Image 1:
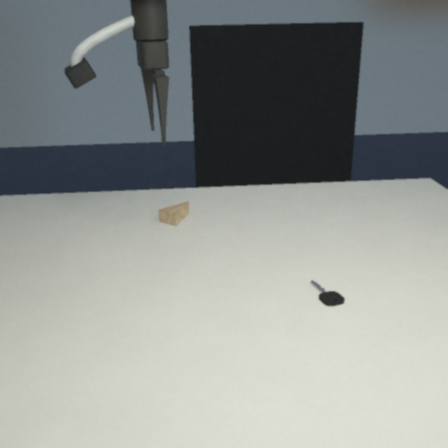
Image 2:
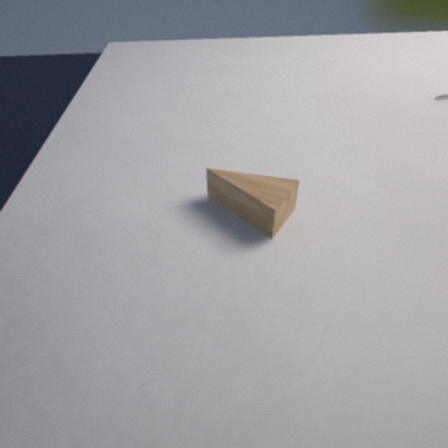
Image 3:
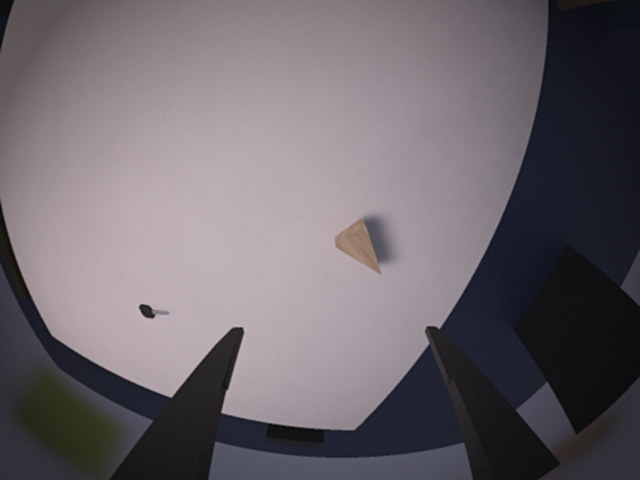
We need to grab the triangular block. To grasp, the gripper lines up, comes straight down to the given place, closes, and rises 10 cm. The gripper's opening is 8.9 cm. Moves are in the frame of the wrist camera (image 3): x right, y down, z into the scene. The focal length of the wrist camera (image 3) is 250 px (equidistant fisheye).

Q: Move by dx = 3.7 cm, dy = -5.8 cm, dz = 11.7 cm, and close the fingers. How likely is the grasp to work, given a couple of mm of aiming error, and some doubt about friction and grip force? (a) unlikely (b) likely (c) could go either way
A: c
